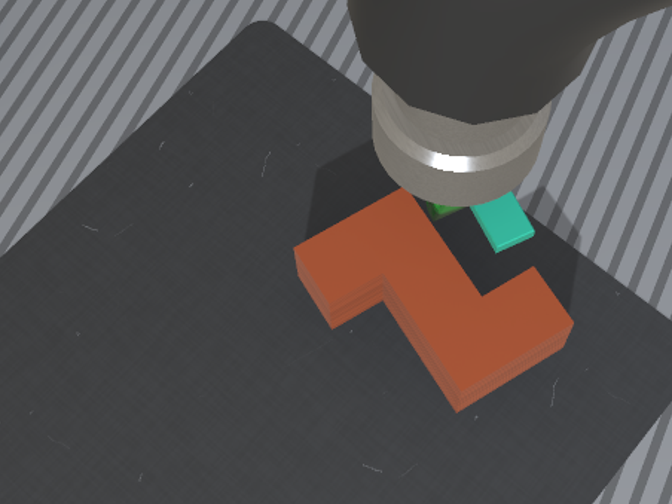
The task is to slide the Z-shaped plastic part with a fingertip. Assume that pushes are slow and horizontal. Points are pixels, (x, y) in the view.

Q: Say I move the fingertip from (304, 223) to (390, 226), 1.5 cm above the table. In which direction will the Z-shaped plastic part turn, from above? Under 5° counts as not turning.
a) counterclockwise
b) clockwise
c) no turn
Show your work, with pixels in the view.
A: In the view, it goes mostly right.
The center of mass is at (430, 298).
The push's line passes above the center of mass.
Pushing right, above the center of mass, turns it clockwise.
Answer: b
